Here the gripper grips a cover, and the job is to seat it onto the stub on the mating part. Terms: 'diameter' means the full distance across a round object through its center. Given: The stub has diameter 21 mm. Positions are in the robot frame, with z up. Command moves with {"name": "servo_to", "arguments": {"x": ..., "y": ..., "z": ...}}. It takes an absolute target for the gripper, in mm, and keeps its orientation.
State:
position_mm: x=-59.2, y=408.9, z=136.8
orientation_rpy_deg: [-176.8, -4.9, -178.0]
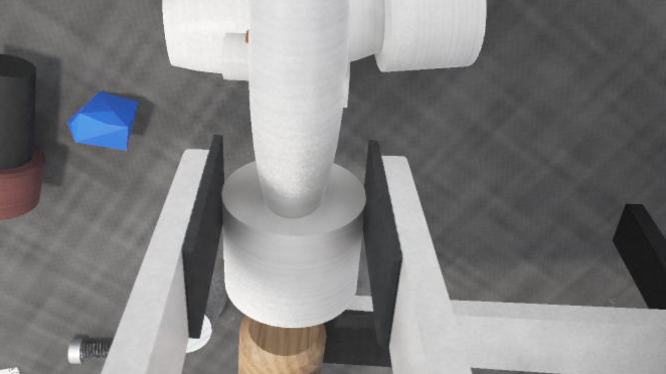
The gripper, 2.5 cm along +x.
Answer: {"name": "servo_to", "arguments": {"x": -34.2, "y": 408.9, "z": 136.8}}
